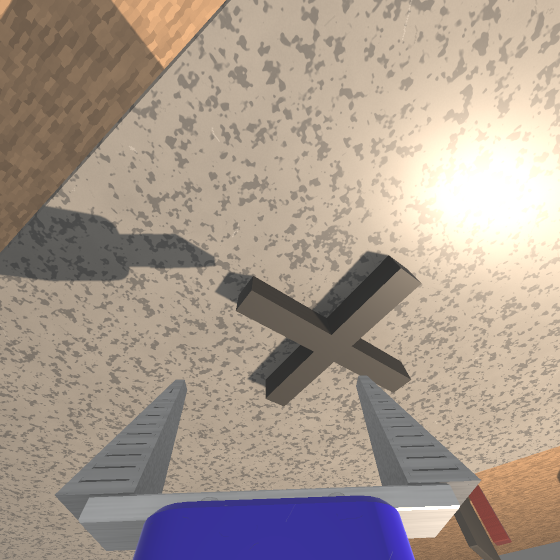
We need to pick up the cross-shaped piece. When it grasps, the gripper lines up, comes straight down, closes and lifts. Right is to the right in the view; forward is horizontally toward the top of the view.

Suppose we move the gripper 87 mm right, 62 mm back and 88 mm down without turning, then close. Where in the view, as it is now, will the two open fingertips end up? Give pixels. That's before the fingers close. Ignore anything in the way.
(324, 344) and (414, 343)

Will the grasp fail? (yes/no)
yes

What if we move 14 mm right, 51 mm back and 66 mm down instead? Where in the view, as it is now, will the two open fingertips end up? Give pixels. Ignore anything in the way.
(238, 356) and (341, 354)

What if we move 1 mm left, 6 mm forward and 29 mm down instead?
(197, 332) and (342, 330)

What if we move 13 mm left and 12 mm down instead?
(167, 364) and (326, 361)

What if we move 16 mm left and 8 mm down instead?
(157, 371) and (320, 368)
